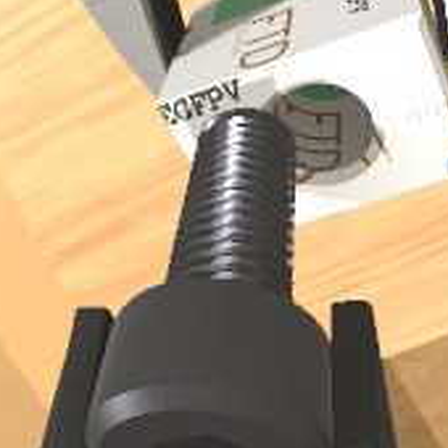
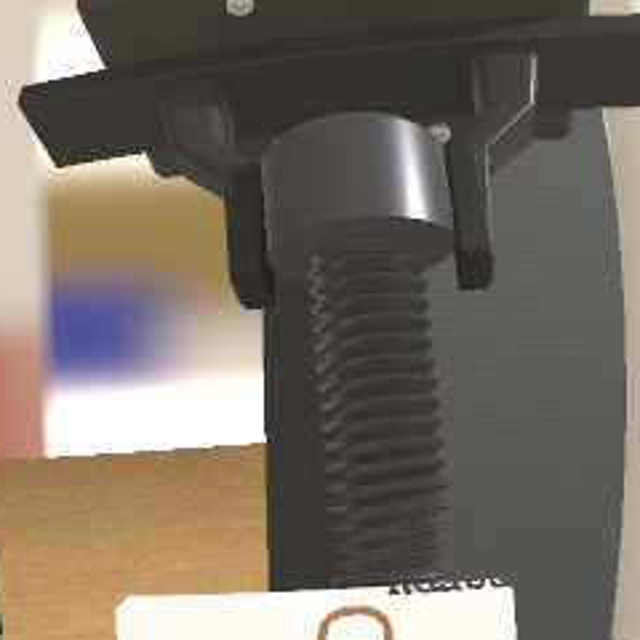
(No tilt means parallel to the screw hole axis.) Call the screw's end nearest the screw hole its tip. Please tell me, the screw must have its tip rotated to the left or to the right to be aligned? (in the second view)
To the left.

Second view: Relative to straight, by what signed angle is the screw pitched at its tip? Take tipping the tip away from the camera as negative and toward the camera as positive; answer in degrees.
-2°

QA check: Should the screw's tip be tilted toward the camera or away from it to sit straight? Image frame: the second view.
The tip should be tilted 2° toward the camera.

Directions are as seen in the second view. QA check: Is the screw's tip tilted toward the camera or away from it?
The tip is tilted 2° away from the camera.

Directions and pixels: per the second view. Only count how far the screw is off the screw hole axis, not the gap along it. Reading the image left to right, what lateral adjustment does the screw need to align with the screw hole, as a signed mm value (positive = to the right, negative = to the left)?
-14.5 mm

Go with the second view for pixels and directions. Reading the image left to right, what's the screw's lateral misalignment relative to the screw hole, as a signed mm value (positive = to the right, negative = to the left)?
+14.5 mm

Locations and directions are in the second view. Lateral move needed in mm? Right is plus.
-14.5 mm
